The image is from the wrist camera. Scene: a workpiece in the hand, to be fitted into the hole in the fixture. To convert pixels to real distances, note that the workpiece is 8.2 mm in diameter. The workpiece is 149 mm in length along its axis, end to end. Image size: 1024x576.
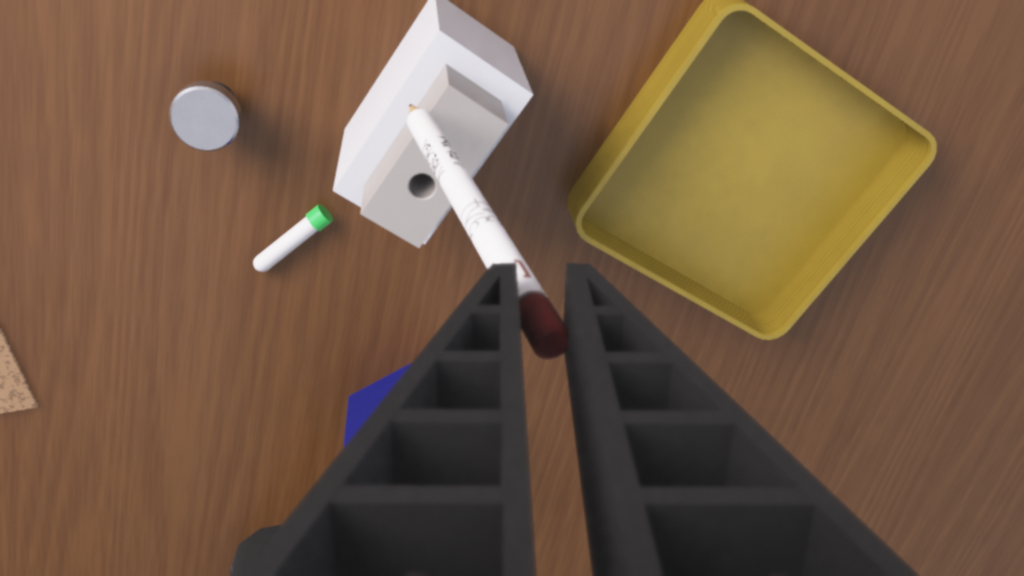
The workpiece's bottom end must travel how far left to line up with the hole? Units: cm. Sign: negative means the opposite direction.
-0.36
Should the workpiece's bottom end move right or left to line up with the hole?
Right
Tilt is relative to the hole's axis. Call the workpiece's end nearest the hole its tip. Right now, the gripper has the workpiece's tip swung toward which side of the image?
Left
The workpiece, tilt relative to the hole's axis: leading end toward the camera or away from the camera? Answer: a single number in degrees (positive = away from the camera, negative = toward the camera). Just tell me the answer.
-1.6
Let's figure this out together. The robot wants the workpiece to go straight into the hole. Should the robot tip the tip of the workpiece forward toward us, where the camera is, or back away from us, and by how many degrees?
Back away from us, 1.6 degrees.
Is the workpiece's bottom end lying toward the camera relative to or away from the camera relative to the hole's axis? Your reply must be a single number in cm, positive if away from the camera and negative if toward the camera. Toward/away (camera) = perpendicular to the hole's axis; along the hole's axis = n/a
-2.94
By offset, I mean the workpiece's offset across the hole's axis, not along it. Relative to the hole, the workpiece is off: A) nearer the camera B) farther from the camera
A
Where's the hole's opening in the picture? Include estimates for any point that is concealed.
(422,186)
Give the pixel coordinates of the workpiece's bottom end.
(410,105)
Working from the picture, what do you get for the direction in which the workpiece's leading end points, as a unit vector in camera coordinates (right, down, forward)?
[-0.28, -0.48, 0.83]
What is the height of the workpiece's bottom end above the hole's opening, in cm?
0.11 cm
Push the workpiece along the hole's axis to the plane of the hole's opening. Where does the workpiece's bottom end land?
(410,104)
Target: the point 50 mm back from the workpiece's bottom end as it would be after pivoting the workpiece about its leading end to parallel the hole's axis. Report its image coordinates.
(410,157)
